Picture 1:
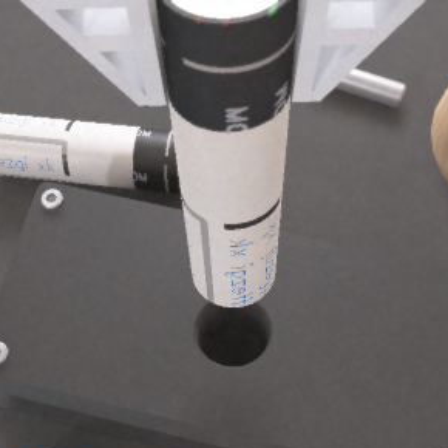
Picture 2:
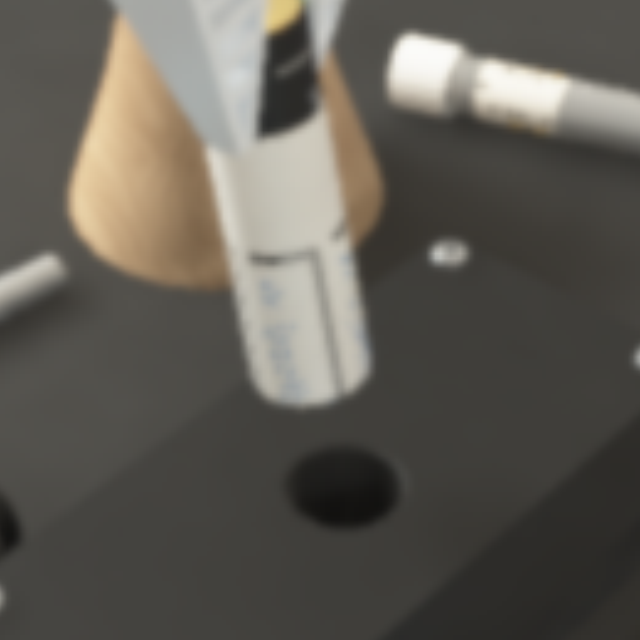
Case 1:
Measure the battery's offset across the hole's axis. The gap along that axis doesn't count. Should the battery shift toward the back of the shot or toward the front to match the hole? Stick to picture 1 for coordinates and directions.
Toward the front
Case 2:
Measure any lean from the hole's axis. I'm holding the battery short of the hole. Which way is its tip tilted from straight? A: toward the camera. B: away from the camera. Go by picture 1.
A
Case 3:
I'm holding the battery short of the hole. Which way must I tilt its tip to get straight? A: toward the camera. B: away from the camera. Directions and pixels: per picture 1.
B
